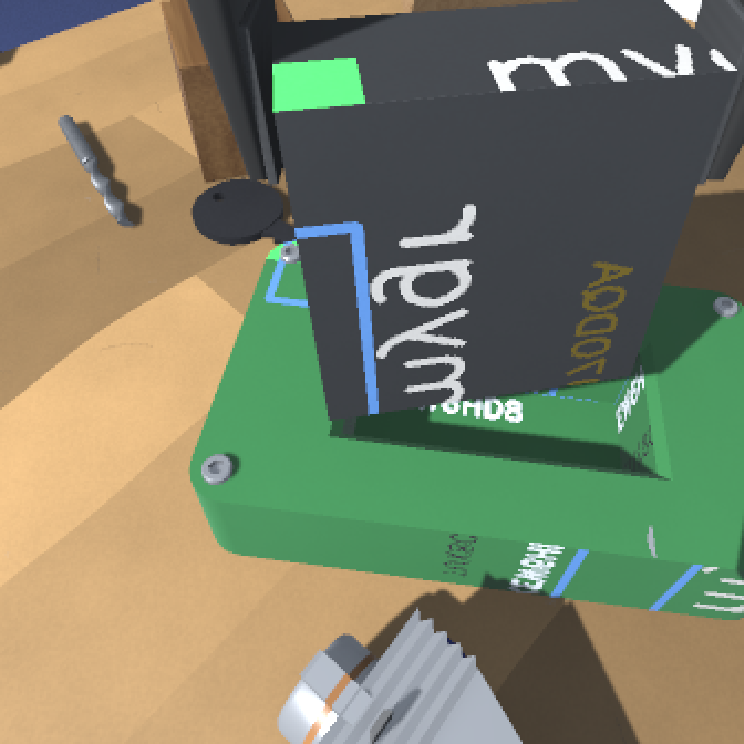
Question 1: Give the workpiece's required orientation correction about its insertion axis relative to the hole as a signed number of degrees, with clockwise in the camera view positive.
15.8°
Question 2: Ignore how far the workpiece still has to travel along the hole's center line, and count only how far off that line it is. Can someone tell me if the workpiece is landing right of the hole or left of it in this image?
It's landing left of it.
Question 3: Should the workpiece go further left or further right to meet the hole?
right
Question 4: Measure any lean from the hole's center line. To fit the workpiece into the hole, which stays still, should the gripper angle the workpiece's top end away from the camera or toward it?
Angle the top end 1.7 degrees toward the camera.
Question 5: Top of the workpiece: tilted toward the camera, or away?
Away
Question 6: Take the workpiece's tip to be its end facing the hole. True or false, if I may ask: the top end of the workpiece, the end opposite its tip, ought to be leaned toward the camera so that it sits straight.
True
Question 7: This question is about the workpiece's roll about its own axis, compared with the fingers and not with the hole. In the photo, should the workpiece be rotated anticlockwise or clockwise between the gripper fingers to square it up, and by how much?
It should be rotated 9.9° clockwise between the fingers.
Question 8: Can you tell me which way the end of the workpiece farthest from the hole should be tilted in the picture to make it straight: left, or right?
Right
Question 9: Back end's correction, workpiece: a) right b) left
a
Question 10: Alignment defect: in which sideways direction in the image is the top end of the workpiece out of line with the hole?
Left
